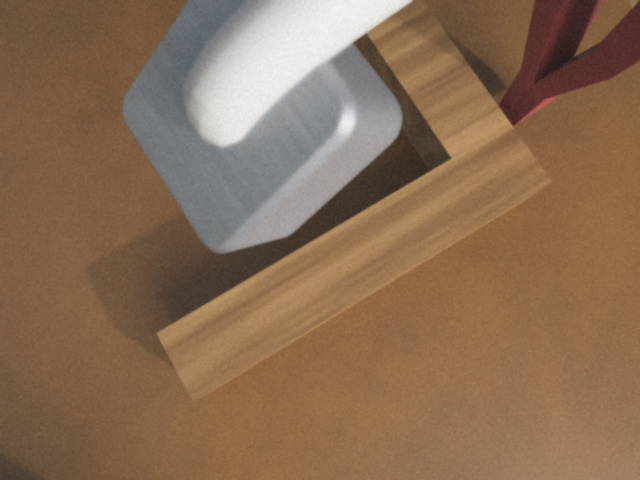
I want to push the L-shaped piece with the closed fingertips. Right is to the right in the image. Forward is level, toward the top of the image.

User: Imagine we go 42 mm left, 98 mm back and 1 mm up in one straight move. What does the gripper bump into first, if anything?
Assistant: The L-shaped piece
